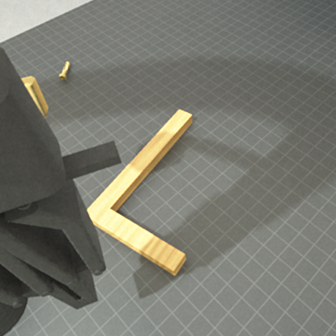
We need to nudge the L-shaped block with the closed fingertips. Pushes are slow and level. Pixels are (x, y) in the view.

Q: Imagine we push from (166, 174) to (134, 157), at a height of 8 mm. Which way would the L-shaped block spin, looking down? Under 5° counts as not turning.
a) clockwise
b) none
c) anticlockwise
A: c

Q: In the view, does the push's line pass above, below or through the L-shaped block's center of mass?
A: Above it

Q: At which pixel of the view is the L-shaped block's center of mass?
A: (143, 187)

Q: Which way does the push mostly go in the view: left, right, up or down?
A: left
